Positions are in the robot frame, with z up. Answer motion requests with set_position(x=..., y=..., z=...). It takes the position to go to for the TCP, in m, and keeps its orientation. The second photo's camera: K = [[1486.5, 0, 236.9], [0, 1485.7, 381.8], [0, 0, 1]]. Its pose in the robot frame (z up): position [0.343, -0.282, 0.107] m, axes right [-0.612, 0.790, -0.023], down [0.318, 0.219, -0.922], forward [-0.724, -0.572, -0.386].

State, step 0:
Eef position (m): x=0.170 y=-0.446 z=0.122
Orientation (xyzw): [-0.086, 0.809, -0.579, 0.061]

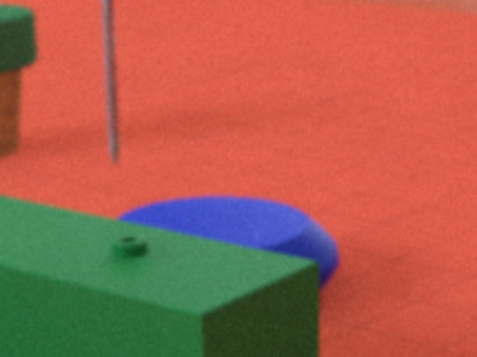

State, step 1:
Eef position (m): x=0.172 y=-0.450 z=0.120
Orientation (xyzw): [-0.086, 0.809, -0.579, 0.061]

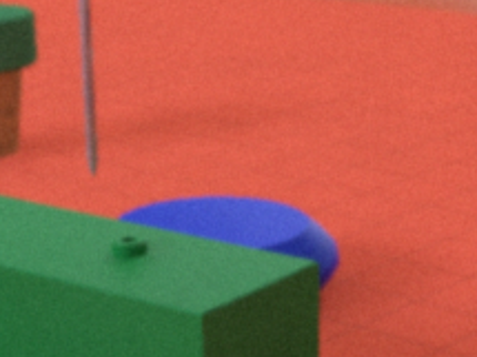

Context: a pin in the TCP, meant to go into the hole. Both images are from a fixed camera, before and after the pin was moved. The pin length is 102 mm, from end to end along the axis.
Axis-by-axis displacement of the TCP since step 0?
x=0.002 y=-0.004 z=-0.002
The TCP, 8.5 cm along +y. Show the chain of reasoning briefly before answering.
Now at x=0.172 y=-0.450 z=0.120
Move by x=0.000 y=0.085 z=0.000
x: 0.172 + 0.000 = 0.172
y: -0.450 + 0.085 = -0.365
z: 0.120 + 0.000 = 0.120
Answer: set_position(x=0.172, y=-0.365, z=0.120)
